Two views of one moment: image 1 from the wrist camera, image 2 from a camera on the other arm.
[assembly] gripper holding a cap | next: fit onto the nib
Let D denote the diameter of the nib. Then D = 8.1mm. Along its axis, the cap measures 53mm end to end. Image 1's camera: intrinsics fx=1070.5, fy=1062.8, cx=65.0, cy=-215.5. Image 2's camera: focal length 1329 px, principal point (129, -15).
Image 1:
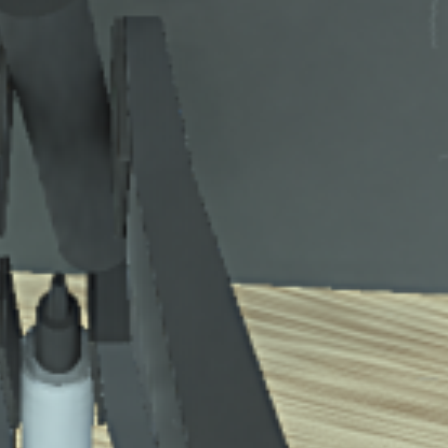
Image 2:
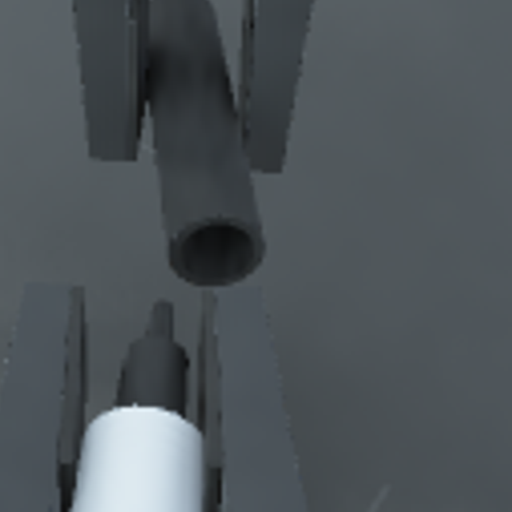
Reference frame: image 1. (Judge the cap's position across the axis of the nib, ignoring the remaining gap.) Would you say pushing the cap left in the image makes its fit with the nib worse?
No

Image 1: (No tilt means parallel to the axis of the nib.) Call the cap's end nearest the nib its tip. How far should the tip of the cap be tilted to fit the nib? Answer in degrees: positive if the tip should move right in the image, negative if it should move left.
-10.0°
